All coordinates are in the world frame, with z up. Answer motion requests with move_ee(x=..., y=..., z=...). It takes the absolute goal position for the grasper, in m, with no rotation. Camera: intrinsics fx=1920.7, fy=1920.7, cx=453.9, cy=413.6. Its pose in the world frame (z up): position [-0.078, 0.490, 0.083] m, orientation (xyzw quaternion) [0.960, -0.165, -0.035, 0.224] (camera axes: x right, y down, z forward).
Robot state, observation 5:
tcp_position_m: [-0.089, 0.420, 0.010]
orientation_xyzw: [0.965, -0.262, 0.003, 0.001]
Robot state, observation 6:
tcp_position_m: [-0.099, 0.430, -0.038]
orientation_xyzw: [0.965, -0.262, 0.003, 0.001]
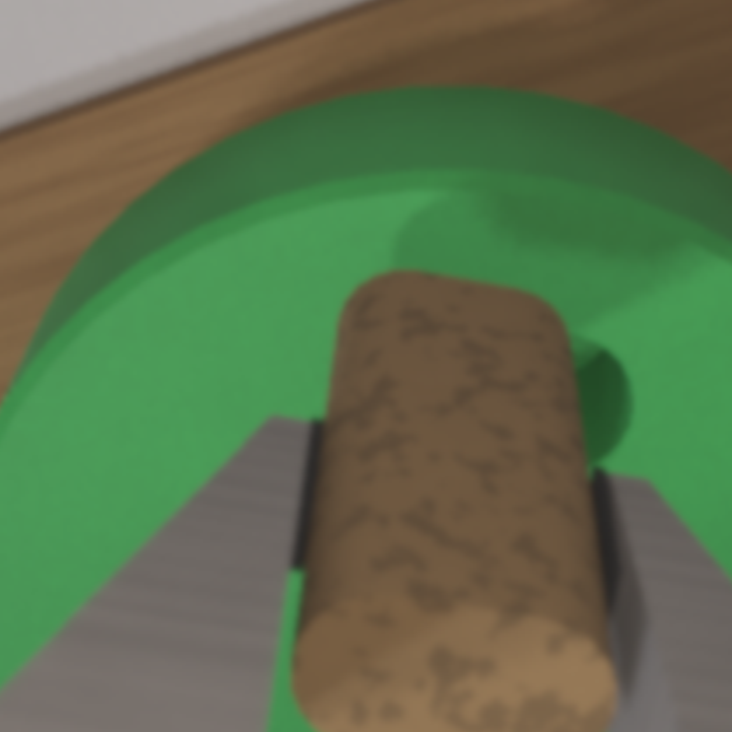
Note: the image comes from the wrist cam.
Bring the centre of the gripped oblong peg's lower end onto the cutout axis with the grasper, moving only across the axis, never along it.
move_ee(x=-0.098, y=0.417, z=-0.038)
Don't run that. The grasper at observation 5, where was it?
[-0.089, 0.420, 0.010]
